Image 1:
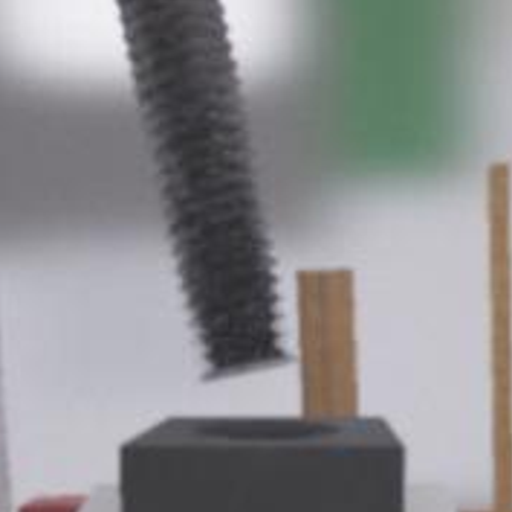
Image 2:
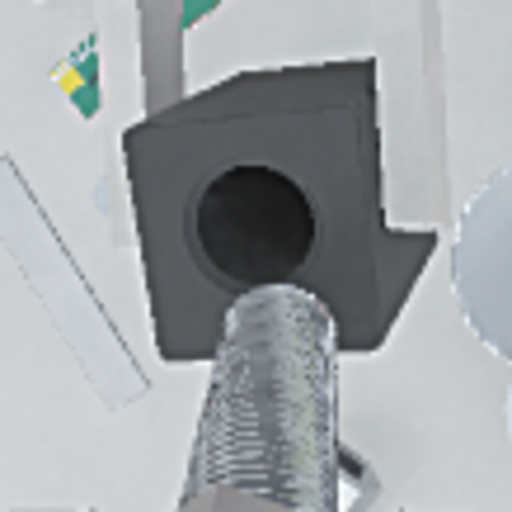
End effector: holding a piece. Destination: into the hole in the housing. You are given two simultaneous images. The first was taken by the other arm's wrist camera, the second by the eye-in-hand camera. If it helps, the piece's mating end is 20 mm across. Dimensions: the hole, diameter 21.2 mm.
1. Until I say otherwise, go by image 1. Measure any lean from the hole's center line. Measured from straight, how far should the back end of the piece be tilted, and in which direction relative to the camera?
2°, toward the camera

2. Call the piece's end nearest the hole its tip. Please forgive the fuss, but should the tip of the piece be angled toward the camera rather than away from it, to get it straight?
No

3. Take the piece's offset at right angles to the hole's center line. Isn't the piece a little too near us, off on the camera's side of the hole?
No

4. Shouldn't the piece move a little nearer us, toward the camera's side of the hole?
Yes

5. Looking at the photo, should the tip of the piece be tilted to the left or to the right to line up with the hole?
To the left.

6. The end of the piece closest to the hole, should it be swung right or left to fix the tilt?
It should be swung left.
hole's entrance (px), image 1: (267, 429)
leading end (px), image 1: (248, 372)
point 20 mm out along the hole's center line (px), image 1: (266, 307)
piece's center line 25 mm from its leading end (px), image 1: (220, 238)
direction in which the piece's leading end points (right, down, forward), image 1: [0.20, 0.98, 0.06]
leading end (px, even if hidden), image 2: (278, 338)
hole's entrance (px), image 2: (252, 228)
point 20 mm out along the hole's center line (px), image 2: (219, 258)
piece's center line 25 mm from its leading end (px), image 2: (272, 389)
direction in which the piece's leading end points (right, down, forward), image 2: [0.02, -0.35, 0.94]
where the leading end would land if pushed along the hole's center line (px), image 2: (290, 322)
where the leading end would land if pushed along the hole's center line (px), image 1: (249, 419)
